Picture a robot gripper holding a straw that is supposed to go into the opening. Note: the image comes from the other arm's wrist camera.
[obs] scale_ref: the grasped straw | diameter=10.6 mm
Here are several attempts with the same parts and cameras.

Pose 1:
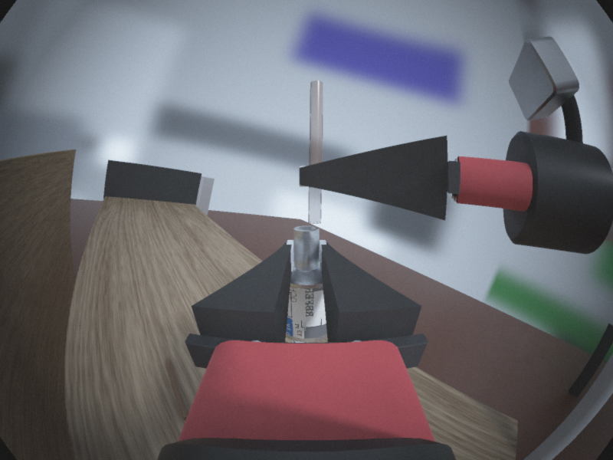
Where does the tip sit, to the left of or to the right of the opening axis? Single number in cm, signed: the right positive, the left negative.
0.6
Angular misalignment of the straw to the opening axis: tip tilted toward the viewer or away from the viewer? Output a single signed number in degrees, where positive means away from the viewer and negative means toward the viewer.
0.0
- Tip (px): (314, 222)

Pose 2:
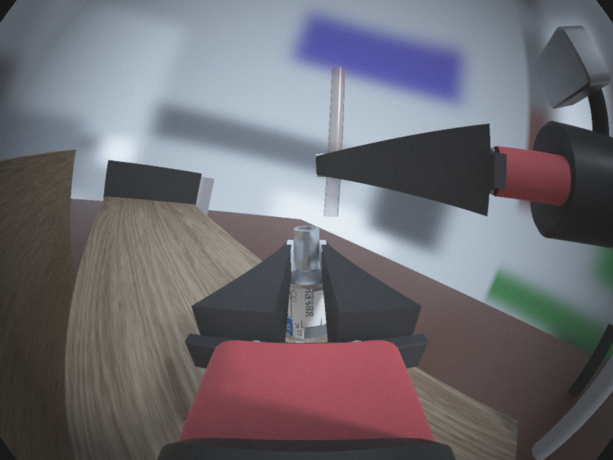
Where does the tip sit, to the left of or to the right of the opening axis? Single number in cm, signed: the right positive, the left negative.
1.8
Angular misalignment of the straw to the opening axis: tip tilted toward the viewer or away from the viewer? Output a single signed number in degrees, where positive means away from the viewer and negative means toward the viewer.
-5.2
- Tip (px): (330, 216)

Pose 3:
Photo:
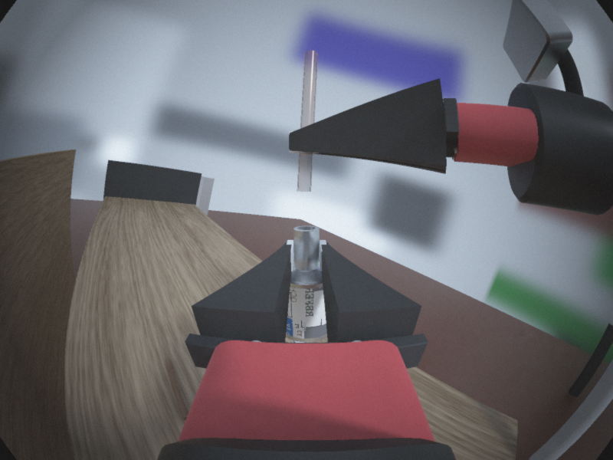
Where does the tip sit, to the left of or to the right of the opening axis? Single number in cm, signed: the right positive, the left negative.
-0.2
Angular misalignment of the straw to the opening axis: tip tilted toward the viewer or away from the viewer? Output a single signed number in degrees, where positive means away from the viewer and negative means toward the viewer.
-0.6
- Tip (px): (304, 191)
